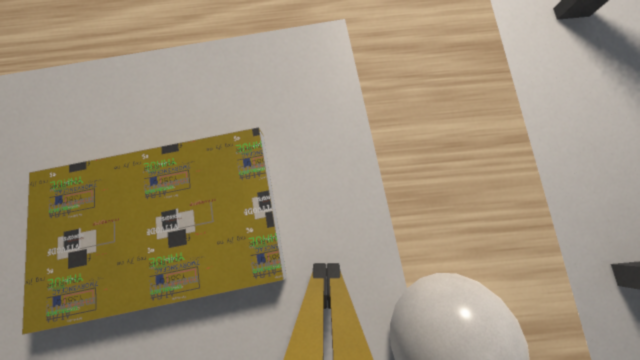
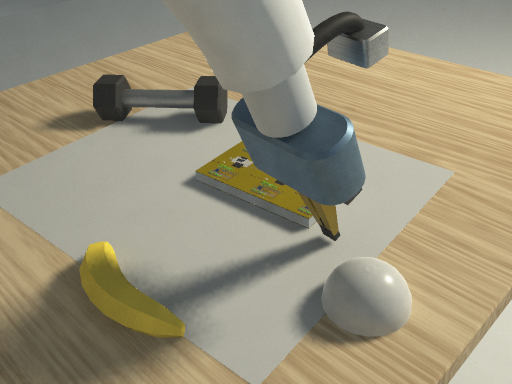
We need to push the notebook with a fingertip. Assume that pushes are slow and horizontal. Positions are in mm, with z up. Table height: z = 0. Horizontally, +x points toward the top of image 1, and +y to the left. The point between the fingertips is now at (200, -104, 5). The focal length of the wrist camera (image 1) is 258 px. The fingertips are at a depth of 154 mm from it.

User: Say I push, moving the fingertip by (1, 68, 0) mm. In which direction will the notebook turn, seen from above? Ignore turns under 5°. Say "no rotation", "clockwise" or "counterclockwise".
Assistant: clockwise
